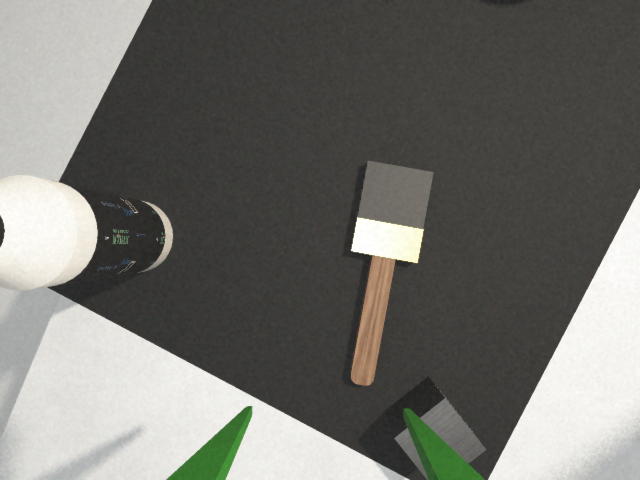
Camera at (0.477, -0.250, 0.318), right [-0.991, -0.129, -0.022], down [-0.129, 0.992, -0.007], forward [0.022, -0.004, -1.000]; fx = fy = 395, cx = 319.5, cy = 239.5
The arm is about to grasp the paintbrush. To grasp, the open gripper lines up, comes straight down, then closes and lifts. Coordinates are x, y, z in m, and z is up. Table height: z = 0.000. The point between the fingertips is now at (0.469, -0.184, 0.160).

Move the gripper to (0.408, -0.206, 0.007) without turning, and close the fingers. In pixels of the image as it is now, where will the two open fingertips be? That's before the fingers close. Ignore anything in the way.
(371, 310) and (448, 310)

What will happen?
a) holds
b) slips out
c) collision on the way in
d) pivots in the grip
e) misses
c

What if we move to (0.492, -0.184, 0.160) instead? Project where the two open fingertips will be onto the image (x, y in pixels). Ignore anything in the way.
(194, 402) and (345, 404)
